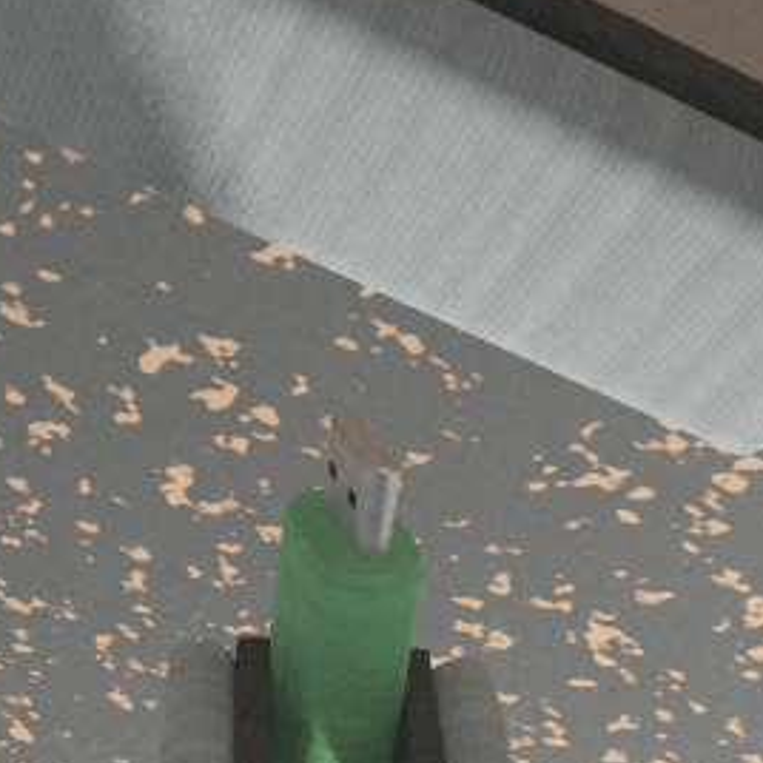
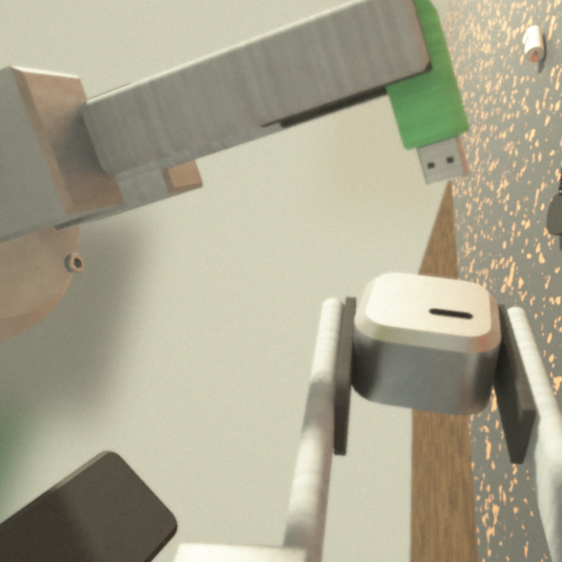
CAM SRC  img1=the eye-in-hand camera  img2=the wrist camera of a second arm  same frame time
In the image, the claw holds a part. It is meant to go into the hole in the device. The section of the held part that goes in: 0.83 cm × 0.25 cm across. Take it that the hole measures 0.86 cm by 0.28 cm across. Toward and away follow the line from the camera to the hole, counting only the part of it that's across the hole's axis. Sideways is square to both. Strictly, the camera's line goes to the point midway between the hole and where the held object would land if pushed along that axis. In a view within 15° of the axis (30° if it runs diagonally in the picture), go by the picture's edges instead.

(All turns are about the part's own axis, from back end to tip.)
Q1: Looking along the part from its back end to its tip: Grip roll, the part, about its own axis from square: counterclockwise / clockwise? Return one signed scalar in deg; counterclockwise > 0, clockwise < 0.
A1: -18
